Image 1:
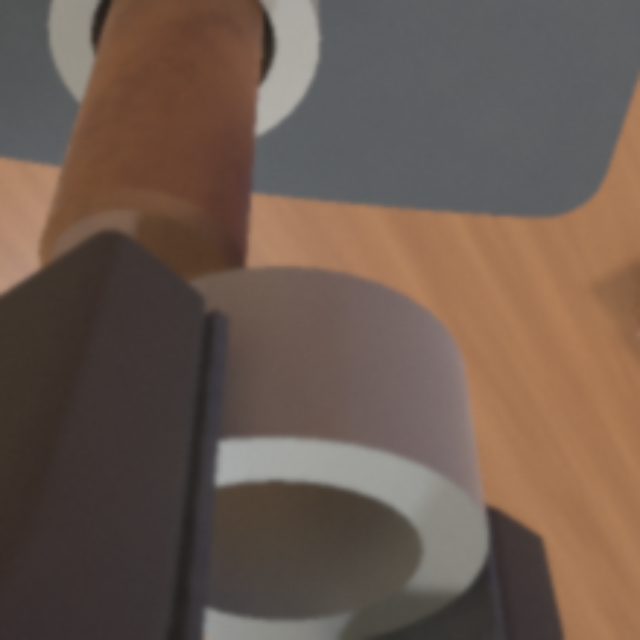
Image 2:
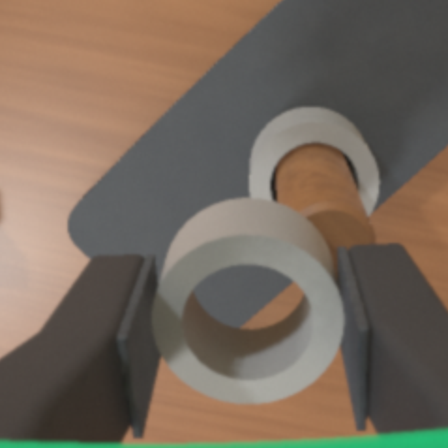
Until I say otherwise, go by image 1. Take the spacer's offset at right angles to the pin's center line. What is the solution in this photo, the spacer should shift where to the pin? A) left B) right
A

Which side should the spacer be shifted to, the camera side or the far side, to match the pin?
The camera side, 7.0 mm.

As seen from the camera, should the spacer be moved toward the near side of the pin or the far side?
near

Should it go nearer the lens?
Yes
